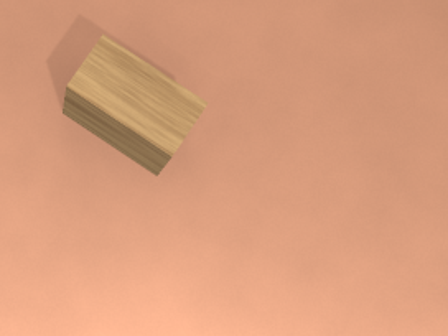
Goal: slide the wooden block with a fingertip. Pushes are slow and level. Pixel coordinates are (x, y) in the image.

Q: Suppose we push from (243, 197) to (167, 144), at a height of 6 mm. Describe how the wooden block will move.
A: It slides along with almost no turn.
